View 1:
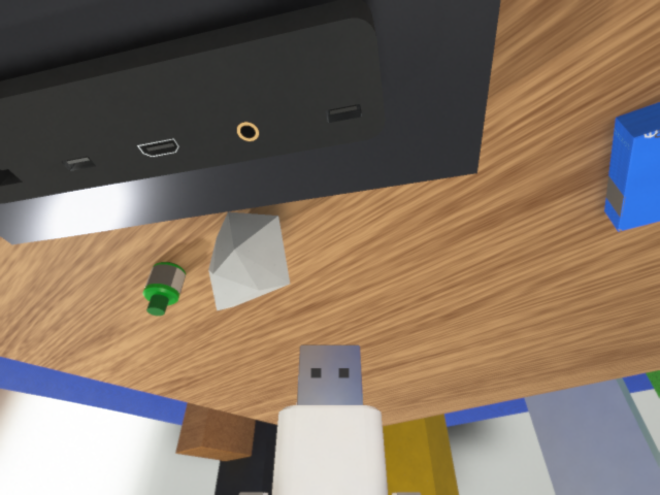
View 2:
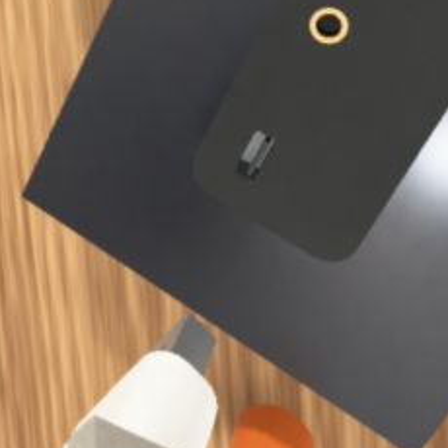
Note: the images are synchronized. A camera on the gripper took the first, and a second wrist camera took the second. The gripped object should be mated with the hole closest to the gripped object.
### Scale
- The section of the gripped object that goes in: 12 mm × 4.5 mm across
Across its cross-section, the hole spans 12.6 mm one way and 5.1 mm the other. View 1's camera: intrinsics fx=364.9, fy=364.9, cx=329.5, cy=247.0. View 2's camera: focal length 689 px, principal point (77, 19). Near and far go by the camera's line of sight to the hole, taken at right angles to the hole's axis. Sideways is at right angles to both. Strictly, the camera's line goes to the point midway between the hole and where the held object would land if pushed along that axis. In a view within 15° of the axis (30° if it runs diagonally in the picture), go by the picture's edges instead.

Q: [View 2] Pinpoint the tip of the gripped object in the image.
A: (173, 354)

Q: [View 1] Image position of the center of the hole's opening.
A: (343, 113)

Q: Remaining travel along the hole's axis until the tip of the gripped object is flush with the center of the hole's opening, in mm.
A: 87.9 mm

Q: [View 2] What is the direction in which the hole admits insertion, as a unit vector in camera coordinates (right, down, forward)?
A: [0.38, -0.12, 0.92]

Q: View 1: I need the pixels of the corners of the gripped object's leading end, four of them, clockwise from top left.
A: (299, 344), (360, 344), (358, 353), (301, 353)

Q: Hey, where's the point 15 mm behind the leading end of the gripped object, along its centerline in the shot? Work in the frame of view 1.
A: (329, 429)

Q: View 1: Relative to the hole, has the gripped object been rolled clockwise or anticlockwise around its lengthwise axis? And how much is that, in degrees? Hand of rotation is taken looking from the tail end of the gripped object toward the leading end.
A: clockwise, 12°

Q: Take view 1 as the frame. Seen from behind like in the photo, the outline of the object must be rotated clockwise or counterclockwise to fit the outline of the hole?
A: counterclockwise

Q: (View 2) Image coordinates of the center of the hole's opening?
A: (254, 157)

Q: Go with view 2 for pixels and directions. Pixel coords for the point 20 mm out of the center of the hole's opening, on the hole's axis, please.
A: (240, 186)

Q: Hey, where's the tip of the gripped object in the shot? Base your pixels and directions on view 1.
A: (329, 349)

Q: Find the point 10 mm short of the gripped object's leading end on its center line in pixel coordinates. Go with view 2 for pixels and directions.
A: (149, 407)

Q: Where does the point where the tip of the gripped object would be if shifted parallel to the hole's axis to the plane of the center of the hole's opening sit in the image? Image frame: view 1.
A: (329, 112)

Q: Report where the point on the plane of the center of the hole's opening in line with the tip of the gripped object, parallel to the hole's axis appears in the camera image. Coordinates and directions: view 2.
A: (268, 144)

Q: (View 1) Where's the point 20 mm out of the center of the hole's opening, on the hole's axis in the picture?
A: (345, 147)

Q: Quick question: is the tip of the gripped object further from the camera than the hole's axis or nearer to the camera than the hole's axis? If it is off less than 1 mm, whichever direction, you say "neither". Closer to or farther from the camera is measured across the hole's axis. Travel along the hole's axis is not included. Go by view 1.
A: neither

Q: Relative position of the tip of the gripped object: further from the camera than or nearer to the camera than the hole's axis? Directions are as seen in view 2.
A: nearer

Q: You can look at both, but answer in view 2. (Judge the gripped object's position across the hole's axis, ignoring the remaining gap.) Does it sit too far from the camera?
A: No.
